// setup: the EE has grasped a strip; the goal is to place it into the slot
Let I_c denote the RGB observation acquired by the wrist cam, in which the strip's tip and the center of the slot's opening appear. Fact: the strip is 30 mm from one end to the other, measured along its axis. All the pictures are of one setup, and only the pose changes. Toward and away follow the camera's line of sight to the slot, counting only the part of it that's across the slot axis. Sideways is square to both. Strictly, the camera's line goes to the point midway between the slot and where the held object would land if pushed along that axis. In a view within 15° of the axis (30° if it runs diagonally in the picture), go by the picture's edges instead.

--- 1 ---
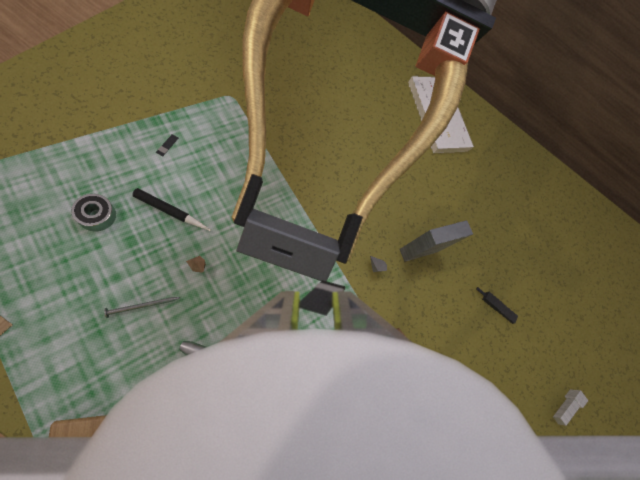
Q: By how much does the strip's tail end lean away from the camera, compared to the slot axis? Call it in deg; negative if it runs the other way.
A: -14

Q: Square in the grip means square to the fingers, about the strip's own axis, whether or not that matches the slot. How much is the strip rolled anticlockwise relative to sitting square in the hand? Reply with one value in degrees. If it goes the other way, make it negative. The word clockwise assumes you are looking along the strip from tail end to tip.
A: -12

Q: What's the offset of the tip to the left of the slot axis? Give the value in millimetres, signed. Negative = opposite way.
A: -20.6
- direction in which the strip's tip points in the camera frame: [0.24, -0.10, 0.97]

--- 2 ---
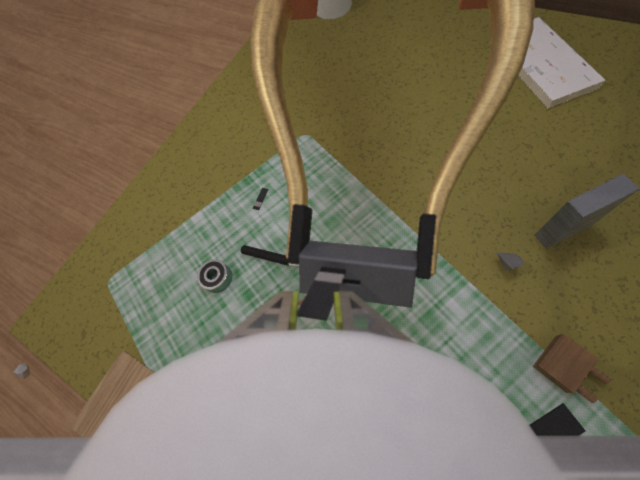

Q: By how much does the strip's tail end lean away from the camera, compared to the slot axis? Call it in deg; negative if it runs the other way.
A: 1

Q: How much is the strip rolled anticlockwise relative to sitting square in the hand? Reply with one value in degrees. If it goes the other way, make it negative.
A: 0

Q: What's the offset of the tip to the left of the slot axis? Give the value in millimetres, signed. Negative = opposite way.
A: 6.1
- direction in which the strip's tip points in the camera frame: [0.24, -0.36, 0.90]

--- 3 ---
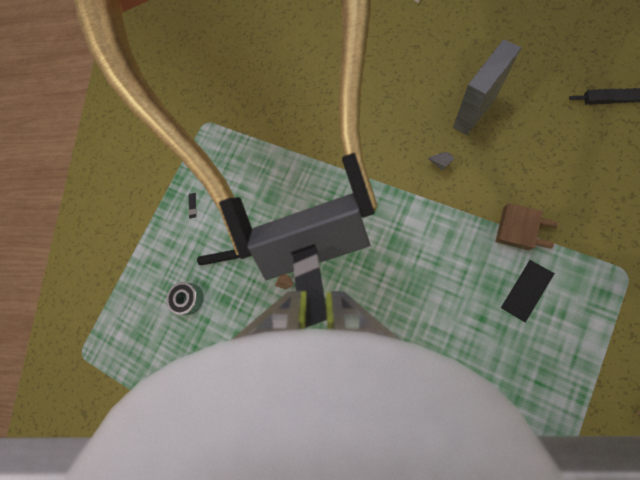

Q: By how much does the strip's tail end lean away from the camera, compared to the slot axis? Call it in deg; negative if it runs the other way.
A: 12

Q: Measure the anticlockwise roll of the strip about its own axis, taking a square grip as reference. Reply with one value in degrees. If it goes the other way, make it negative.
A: 26

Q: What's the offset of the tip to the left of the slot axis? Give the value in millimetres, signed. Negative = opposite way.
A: -0.5
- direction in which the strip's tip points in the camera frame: [-0.11, -0.63, 0.76]

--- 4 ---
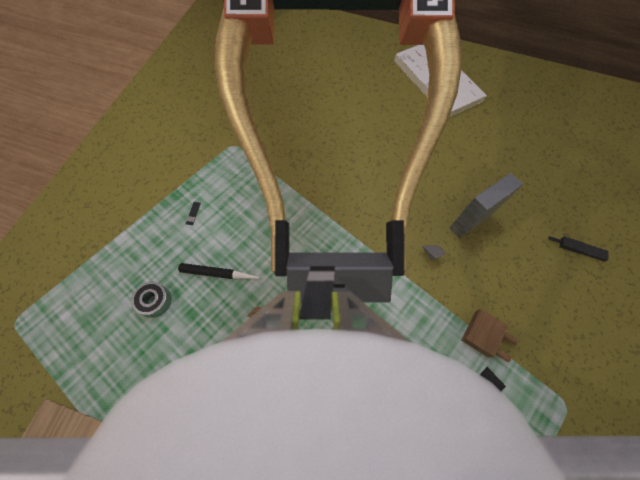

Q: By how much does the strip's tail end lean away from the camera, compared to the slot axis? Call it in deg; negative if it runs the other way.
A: 3

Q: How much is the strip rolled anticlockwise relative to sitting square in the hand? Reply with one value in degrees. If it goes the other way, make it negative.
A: 3

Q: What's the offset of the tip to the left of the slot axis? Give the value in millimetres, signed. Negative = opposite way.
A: 3.4
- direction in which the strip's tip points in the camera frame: [0.08, -0.38, 0.92]

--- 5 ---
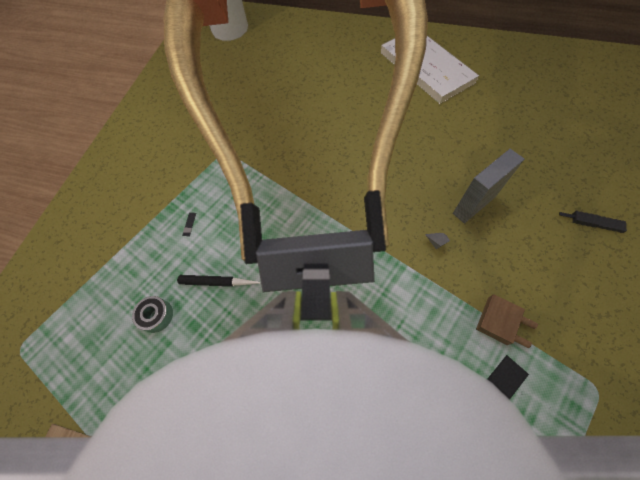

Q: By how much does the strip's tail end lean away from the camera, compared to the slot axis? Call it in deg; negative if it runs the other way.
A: 7

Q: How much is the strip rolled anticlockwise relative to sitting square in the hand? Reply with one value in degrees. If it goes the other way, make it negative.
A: 0

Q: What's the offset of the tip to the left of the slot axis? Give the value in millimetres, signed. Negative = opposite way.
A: -2.3
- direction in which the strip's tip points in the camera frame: [-0.01, -0.42, 0.91]
